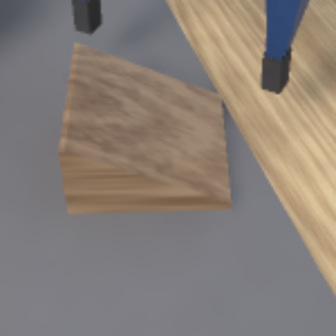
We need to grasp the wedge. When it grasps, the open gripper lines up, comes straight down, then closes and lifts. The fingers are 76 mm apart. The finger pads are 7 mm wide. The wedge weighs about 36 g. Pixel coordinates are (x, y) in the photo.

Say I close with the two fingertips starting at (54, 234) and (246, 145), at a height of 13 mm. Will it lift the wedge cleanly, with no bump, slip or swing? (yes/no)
no
